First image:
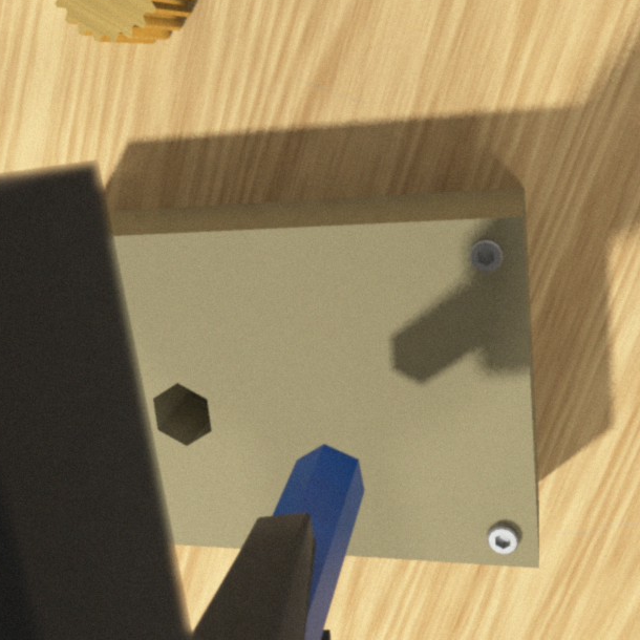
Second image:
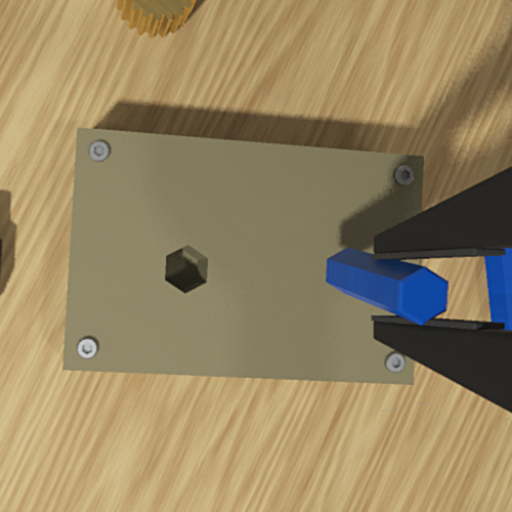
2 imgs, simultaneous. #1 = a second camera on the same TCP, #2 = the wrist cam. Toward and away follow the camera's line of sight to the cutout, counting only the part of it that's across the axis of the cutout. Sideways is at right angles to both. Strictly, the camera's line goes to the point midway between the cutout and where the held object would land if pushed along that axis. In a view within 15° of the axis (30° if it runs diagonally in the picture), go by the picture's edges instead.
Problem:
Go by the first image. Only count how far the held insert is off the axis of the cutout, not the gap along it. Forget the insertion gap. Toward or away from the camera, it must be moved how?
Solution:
Away from the camera

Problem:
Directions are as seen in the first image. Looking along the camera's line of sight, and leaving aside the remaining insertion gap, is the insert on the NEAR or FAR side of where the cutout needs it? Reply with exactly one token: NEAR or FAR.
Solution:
NEAR

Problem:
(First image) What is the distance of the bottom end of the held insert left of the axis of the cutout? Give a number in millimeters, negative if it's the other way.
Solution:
-23.9

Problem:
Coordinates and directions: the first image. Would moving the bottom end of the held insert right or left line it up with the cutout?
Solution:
Left

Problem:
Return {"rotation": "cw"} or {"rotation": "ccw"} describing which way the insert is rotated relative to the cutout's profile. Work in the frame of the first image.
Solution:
{"rotation": "ccw"}

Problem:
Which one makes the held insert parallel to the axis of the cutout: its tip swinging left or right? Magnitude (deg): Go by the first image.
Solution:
5° right

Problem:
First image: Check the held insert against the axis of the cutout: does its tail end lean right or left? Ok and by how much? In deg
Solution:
5° right

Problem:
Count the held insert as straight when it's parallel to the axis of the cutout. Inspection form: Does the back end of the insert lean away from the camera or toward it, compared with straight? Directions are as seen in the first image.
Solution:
The back end leans 6° away from the camera.

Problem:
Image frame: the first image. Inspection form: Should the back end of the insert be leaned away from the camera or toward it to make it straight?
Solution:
The back end should be leaned 6° toward the camera.
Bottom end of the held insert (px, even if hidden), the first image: (331, 472)
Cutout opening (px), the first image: (182, 414)
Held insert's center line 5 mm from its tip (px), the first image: (322, 496)
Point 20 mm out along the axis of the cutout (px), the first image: (125, 472)
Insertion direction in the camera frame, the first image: [0.24, -0.22, 0.95]
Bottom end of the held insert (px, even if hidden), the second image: (344, 270)
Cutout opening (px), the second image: (186, 269)
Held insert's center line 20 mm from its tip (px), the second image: (381, 282)
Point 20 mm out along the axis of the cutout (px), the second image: (200, 267)
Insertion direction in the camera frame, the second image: [-0.13, 0.02, 0.99]
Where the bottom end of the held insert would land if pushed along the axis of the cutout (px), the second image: (315, 271)
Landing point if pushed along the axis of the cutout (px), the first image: (362, 410)
